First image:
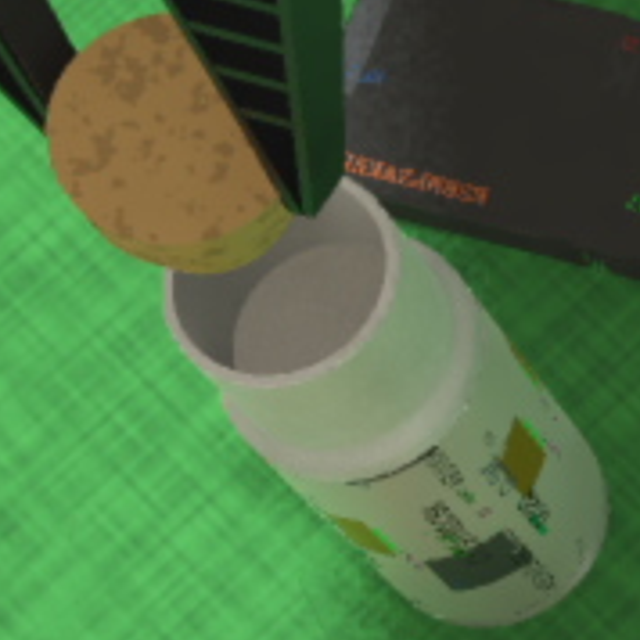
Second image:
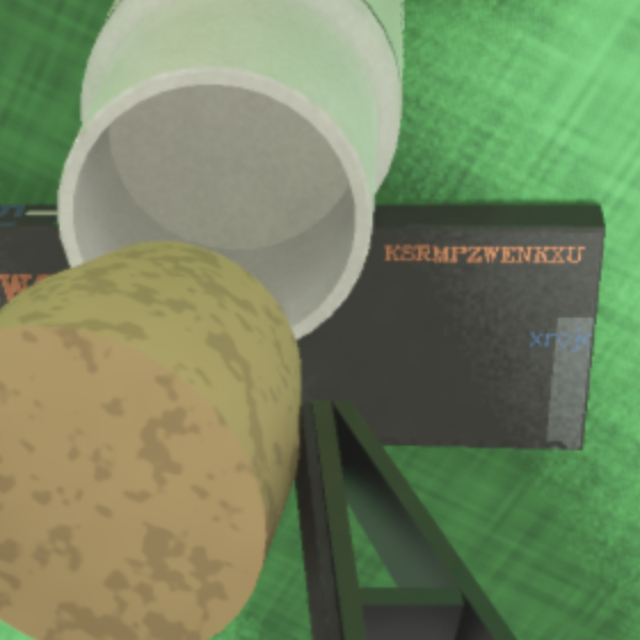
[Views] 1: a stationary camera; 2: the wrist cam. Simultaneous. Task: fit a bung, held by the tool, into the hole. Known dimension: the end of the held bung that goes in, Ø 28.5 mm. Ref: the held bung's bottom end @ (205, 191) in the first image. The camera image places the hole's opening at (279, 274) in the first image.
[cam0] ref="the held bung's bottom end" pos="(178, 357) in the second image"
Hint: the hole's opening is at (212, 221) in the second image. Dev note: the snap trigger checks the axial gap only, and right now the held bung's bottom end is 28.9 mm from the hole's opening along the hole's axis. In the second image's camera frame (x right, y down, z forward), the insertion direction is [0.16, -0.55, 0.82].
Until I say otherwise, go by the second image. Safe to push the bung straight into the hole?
Not yet. Tilt the bung's rear end 11.6° to the right and 2.4° toward the viewer, pivoting on its leading end. Then guide it straight in.
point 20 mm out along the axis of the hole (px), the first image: (229, 218)
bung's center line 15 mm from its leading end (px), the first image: (187, 152)
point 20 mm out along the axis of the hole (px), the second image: (190, 311)
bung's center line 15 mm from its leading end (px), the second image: (119, 441)
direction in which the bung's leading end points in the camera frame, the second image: [0.36, -0.52, 0.77]
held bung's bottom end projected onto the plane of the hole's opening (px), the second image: (212, 222)
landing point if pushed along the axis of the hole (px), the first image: (279, 274)
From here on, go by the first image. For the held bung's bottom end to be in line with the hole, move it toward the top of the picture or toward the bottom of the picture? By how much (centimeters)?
0.0 cm
